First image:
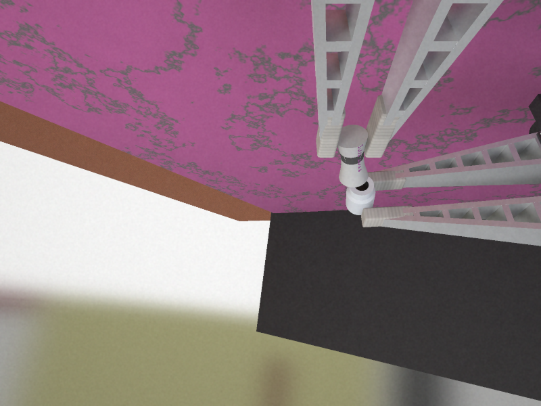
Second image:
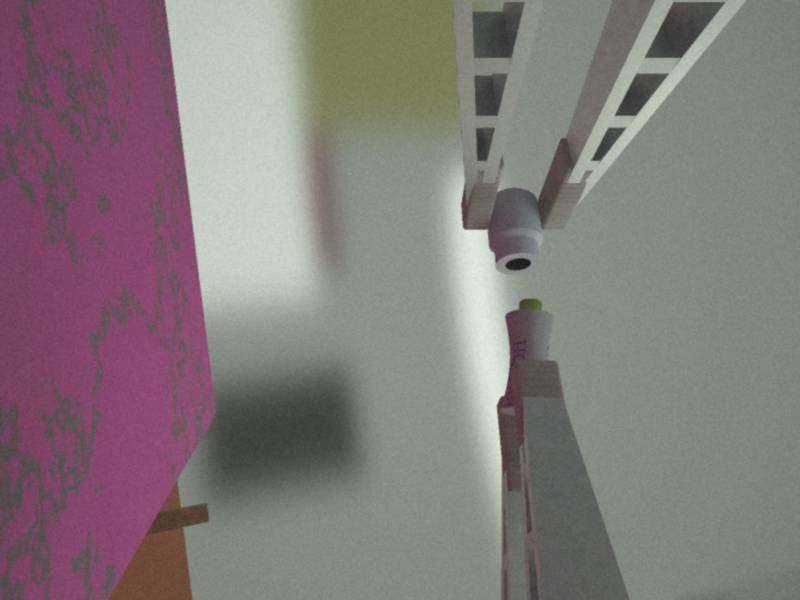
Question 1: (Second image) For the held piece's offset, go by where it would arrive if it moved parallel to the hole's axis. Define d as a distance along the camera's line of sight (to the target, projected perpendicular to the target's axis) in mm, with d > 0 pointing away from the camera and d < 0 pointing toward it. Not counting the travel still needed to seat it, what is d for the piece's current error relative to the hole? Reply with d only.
6

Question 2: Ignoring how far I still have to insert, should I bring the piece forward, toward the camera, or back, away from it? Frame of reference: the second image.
I should bring it forward.

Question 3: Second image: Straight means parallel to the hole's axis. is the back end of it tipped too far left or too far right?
left

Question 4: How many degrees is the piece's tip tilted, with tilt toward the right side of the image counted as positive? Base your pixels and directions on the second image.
8°

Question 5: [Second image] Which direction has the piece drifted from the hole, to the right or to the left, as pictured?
It has drifted to the right.

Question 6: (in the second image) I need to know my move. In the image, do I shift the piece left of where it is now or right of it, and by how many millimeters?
Left of it, 2 mm

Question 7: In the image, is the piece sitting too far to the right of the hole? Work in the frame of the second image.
Yes
